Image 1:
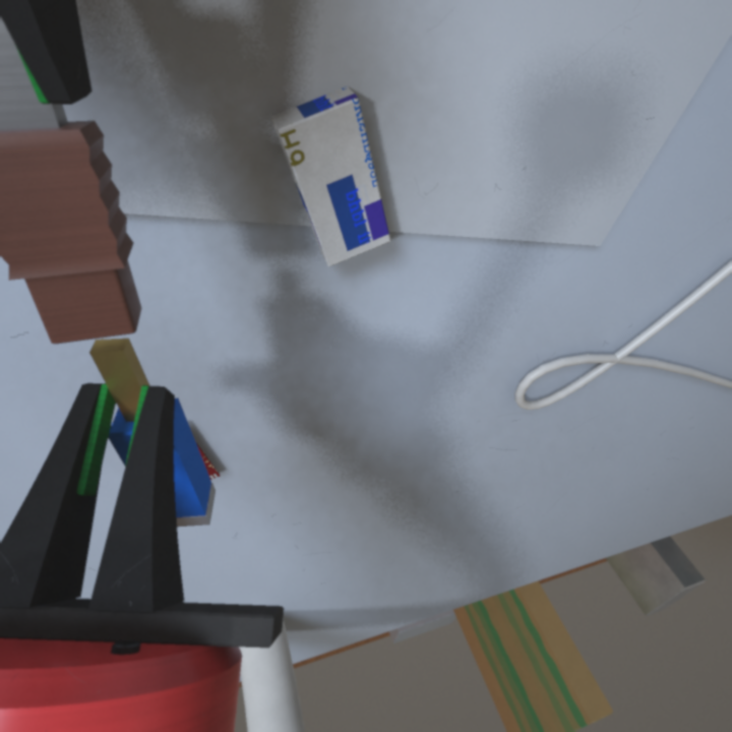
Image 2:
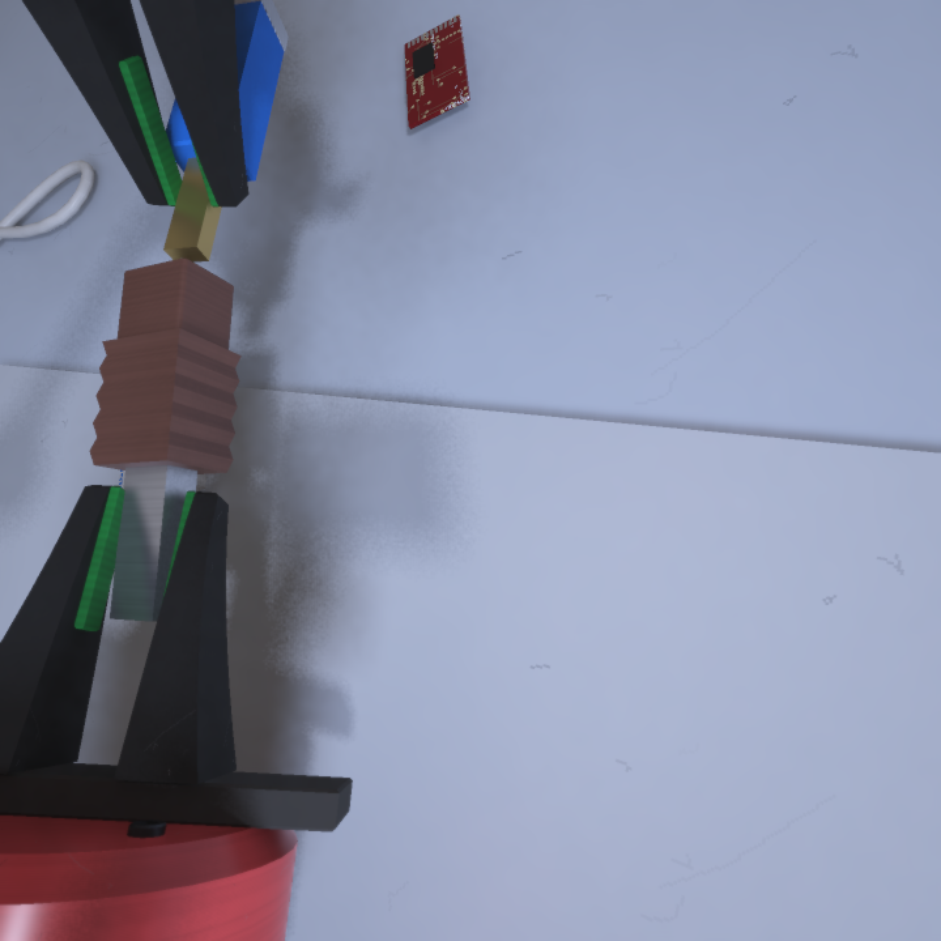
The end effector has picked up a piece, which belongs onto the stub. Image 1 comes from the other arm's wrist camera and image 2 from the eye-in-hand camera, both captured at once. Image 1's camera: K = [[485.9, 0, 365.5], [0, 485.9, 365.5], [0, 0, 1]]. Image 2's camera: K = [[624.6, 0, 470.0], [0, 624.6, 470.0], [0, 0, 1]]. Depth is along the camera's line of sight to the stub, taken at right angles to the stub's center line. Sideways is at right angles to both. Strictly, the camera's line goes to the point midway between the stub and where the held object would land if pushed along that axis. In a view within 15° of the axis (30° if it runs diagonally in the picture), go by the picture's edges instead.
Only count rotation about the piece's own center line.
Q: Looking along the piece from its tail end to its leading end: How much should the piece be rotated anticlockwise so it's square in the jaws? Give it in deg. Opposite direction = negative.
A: -24.3

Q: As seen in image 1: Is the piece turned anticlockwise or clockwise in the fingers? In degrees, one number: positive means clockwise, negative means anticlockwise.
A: -24.3
